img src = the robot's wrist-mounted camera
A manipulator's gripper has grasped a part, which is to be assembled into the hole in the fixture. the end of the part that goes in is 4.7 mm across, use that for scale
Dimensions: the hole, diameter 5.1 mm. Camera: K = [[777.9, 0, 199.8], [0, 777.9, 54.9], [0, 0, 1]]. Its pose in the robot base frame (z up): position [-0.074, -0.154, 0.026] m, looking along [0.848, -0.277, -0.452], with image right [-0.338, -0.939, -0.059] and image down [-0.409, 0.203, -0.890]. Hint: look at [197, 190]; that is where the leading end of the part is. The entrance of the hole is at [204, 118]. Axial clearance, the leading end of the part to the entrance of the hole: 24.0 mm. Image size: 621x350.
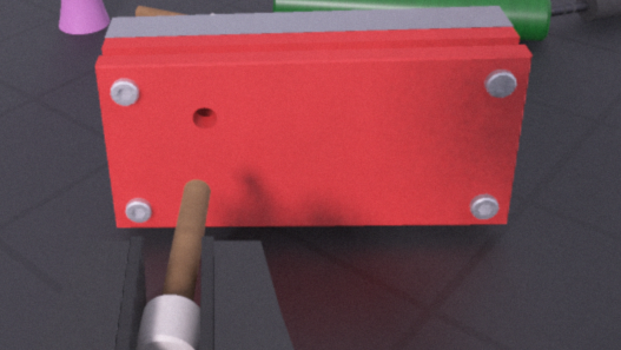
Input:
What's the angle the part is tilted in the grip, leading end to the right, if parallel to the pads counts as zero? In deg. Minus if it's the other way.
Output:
5.5
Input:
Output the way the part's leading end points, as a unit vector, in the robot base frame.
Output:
[0.90, -0.44, 0.00]
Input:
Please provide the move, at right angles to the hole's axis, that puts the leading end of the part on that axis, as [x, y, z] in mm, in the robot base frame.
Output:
[0.0, 0.0, 0.0]
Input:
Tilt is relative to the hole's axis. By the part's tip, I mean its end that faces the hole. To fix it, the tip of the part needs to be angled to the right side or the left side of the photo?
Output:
It needs to be angled to the left side.
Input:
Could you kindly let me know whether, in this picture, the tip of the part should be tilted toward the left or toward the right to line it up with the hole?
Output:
The tip should be tilted toward the left.
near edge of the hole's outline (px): [205, 107]
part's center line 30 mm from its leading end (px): [173, 321]
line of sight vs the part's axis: 37.9 degrees
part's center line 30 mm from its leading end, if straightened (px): [184, 320]
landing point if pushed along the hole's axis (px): [204, 118]
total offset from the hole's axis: 0.0 mm
